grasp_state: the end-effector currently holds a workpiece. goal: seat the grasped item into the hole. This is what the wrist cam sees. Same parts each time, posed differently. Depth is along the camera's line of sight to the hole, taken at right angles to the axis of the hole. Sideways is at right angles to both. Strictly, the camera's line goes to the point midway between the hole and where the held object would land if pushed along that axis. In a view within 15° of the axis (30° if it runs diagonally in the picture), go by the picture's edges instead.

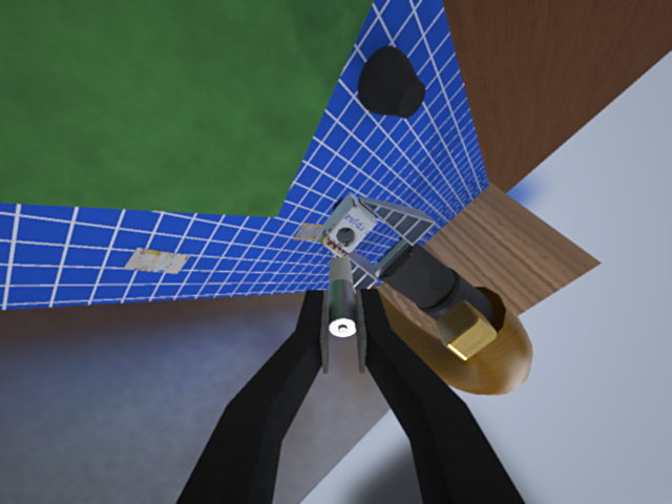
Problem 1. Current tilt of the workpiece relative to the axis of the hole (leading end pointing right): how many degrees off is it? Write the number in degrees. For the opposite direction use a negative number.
-0.4

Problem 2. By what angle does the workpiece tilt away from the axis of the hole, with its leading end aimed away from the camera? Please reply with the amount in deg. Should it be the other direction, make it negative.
-10.0

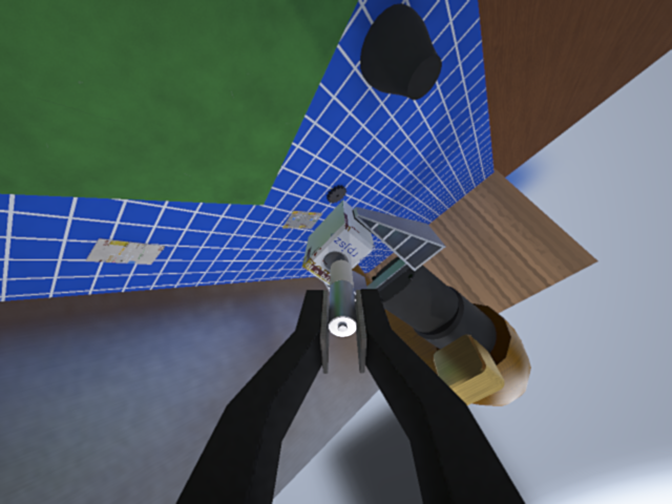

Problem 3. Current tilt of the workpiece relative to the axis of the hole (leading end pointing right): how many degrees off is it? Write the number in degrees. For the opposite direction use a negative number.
0.0

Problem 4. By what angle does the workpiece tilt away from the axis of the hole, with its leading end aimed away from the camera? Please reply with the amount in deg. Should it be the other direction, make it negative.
0.0

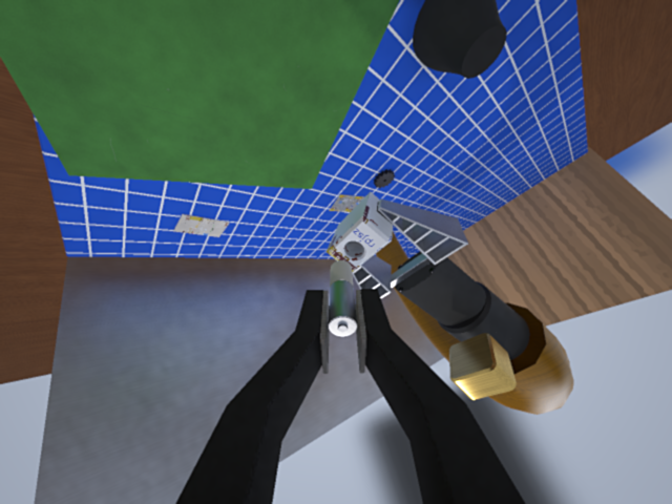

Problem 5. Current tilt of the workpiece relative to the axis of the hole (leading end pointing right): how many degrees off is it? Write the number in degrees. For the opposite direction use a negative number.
-11.5

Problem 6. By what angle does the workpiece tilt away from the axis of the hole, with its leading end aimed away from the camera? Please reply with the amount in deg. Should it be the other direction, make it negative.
+8.1

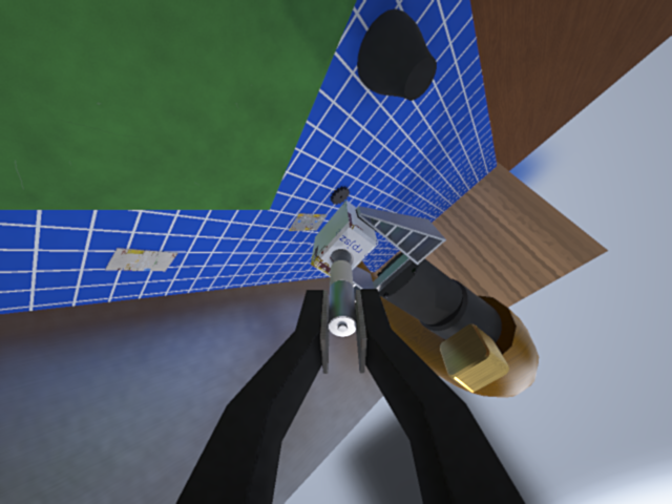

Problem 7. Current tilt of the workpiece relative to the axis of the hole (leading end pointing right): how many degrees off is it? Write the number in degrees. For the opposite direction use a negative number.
0.0

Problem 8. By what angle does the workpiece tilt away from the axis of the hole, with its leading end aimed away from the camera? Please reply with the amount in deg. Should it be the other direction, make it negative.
0.0

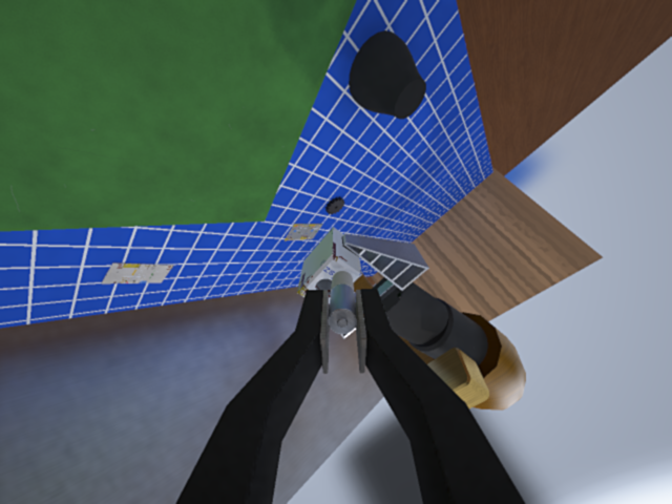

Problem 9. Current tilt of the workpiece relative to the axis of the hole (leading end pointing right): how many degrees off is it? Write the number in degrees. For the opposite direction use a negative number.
+1.6

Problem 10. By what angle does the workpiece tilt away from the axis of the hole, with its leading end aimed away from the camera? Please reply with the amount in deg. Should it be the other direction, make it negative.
+13.6

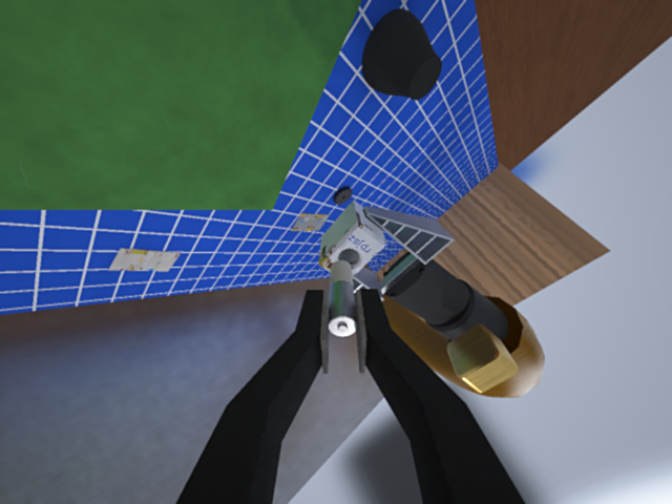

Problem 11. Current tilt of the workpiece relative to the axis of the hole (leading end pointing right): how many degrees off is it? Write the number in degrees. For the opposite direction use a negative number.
0.0

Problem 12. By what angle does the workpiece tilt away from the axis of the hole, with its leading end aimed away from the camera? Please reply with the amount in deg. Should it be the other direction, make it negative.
0.0

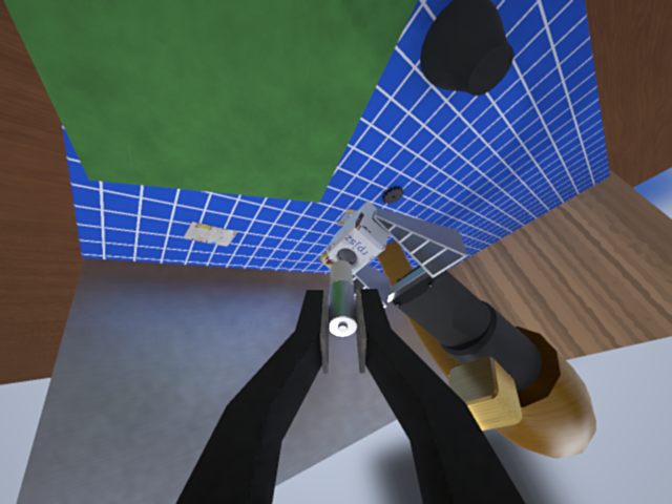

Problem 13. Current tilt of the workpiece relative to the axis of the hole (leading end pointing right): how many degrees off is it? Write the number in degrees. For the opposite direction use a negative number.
-15.6

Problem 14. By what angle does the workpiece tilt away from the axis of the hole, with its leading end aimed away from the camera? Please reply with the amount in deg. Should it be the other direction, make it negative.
+7.0

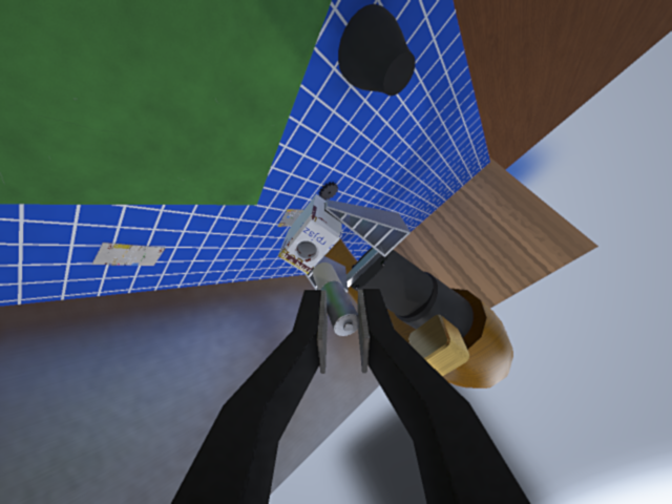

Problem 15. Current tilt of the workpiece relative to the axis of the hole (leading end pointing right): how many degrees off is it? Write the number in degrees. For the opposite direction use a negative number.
-16.4

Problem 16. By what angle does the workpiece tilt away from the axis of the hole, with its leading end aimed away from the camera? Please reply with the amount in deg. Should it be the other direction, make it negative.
+5.0
